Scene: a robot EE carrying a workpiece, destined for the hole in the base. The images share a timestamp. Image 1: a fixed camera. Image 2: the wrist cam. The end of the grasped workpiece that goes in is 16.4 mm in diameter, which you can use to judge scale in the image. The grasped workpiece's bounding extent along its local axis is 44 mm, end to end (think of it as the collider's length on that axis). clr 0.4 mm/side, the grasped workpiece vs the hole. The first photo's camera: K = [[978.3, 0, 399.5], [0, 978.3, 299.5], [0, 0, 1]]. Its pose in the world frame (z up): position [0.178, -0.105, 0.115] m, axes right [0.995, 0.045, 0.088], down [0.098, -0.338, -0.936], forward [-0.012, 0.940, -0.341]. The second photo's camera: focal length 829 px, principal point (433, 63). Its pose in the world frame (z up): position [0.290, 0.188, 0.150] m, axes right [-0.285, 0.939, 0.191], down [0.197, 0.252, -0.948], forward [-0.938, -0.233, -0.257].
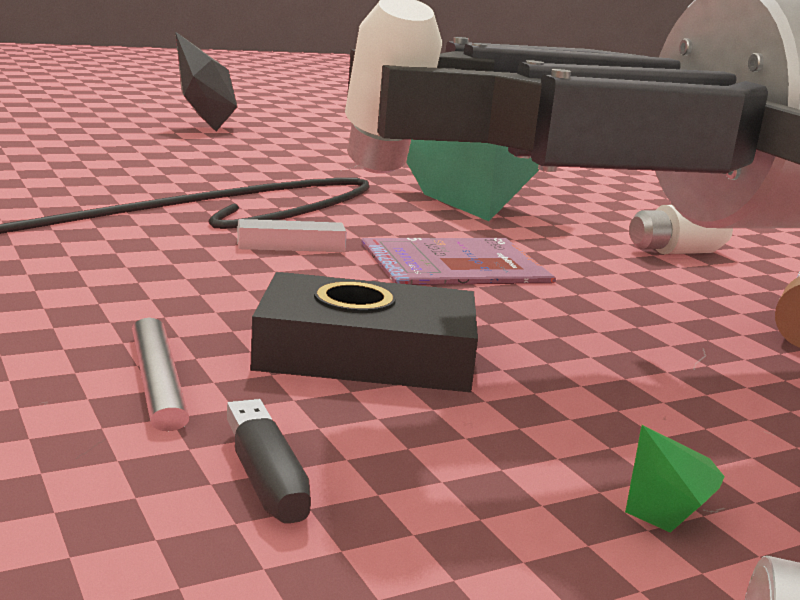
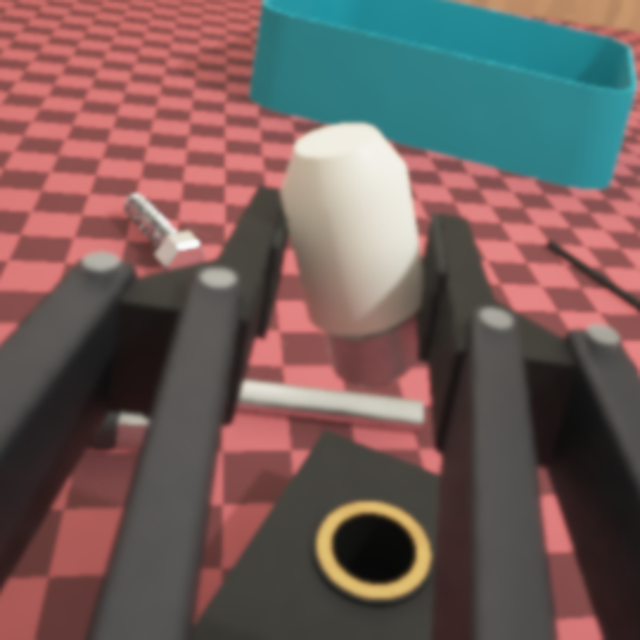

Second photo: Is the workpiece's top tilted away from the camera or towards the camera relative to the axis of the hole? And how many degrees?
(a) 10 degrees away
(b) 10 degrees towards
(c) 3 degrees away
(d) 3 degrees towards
d

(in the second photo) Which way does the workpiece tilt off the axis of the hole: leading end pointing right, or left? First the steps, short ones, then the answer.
Leading end at (379, 366)
30 mm back along its center line: (350, 216)
If it were straight, that would be at (410, 216)
The difference has a component of 57.4 px left
At about 5.89 px/mm, that's 57.4 / 5.89 = 9.7 mm
Its top leans asin(9.7 / 30) = 19° that way, so its leading end points right
Final answer: Right

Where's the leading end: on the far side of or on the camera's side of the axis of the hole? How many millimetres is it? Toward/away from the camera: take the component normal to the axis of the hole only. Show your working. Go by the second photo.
The second photo: leading end at (379, 366), hole at (374, 547)
The first photo: leading end at (375, 162), hole at (355, 294)
Let g be the gap along the axis, d the offset away from the second photo's camera, and s the offset to the right in the second photo
s ≈ -5.9 mm
In the second photo it looks 27.3 mm out along the axis: 0.7 g + 0.71 d + 0.02 s = 27.3
In the first photo it looks 36.4 mm out along the axis: 0.94 g - 0.05 d + 0.34 s = 36.4
Solving: g = 40.8 mm, d = -1.6 mm
Final answer: Camera's side, 1.6 mm

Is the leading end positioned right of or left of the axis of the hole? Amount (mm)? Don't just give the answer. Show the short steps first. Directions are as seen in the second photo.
Leading end at (379, 366), hole at (374, 547)
Gap along the axis ≈ 40.7 mm
Pushed straight in, it lands at (342, 547)
Its miss has a component of 30.8 px left
Scale that way ≈ 5.19 px/mm
Offset = 30.8 / 5.19 = 5.9 mm
Final answer: Left, 5.9 mm

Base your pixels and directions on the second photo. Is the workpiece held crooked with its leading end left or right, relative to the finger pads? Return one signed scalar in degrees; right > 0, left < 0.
19
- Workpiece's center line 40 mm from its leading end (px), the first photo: (403, 24)
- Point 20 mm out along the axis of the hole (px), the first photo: (360, 228)
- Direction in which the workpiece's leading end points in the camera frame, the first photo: [-0.19, 0.77, 0.61]
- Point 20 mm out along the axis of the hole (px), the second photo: (392, 462)
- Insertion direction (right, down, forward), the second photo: [-0.19, 0.95, 0.26]
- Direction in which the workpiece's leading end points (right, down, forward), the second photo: [0.14, 0.95, 0.28]
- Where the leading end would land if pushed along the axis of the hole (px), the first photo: (364, 302)

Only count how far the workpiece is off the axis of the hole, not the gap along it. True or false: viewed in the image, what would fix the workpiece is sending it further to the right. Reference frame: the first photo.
False
